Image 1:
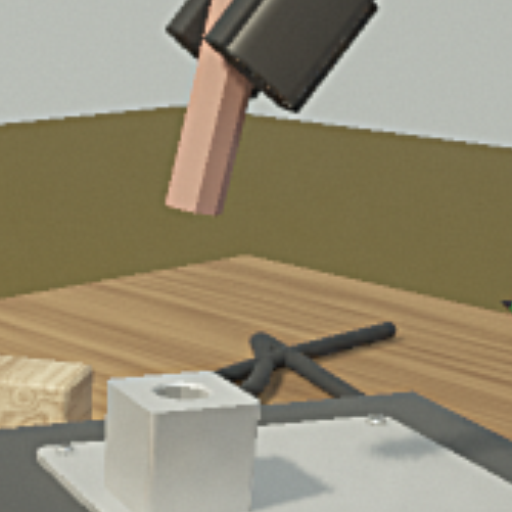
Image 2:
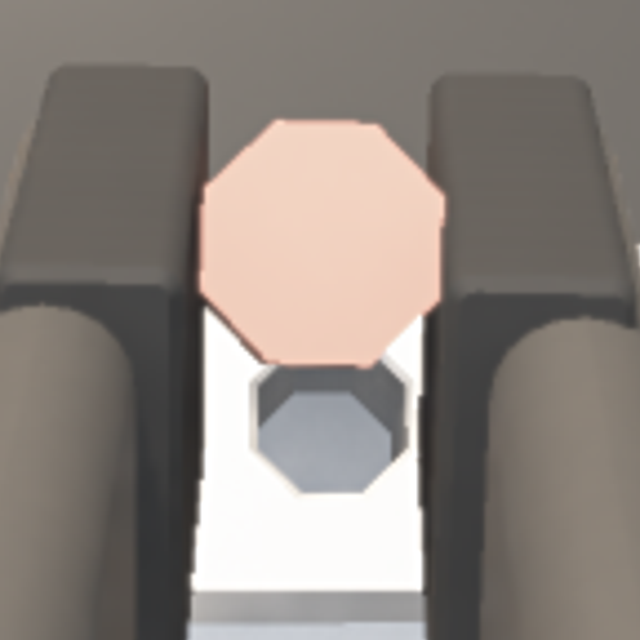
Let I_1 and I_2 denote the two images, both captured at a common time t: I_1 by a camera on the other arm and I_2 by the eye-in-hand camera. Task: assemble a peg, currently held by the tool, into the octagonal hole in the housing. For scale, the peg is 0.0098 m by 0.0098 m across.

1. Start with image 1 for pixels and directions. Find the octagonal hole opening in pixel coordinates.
(182, 391)

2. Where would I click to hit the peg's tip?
(193, 209)

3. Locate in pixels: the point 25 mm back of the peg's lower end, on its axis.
(225, 73)

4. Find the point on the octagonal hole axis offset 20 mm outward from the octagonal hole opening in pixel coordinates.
(188, 291)

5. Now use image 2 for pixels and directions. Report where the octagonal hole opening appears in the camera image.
(332, 415)

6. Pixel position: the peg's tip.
(297, 277)

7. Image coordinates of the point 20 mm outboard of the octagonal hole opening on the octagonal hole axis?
(345, 359)

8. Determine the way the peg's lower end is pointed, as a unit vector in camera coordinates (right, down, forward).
[-0.02, 0.15, 0.99]

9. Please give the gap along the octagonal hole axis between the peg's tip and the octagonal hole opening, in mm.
36 mm

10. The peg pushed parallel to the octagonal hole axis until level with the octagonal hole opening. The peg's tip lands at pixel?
(283, 394)

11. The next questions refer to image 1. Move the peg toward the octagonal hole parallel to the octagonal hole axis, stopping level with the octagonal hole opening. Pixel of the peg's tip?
(182, 396)

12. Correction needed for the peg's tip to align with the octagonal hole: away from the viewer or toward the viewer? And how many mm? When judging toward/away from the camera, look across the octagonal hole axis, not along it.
Away, 4 mm

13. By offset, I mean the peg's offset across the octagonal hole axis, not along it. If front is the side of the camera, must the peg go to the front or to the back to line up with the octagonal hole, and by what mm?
To the back, 4 mm.

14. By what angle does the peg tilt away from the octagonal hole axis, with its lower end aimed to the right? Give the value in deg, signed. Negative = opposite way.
-10

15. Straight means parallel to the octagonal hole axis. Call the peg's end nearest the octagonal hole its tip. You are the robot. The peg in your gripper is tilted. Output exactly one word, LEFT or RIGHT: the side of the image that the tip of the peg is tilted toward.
LEFT

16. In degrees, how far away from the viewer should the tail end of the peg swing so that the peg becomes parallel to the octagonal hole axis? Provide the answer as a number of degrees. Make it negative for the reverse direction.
-4

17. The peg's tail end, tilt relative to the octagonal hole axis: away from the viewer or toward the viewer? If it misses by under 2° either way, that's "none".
Away
